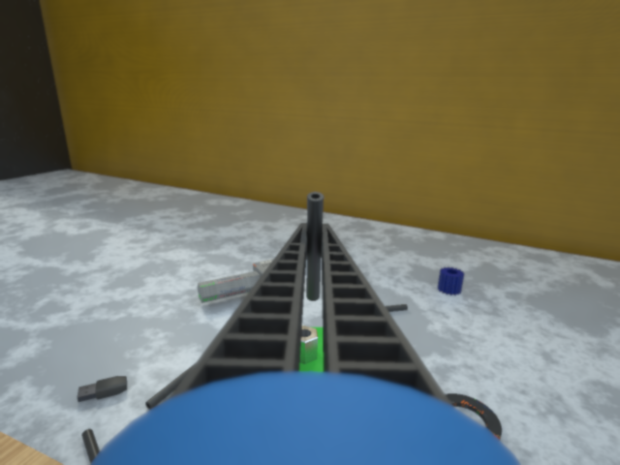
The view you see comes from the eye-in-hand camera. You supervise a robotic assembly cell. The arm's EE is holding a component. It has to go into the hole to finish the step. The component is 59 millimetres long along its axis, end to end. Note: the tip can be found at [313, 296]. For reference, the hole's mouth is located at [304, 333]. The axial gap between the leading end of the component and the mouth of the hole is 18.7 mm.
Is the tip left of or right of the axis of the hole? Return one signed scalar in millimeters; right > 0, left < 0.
4
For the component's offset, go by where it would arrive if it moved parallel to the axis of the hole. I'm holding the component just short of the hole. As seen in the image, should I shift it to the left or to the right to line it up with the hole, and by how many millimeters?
To the left, 4 mm
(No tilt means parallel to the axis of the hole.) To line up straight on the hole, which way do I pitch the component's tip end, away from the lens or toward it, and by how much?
Toward the lens, 18.5°
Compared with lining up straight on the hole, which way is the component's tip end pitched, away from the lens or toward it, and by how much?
Away from the lens, 18.5°
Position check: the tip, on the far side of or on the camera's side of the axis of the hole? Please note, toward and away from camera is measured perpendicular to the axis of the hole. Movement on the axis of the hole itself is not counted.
Far side
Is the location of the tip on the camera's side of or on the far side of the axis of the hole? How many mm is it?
4 mm to the far side
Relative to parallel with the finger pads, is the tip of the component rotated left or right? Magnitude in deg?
0.1° left
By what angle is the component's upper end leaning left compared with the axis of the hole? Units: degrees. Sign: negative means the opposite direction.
0.2
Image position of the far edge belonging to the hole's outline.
[304, 329]
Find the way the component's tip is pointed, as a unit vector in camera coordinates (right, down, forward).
[-0.02, 0.78, 0.63]
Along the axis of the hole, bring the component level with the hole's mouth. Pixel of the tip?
[312, 328]
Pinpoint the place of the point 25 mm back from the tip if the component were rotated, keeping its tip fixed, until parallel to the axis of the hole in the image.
[314, 249]
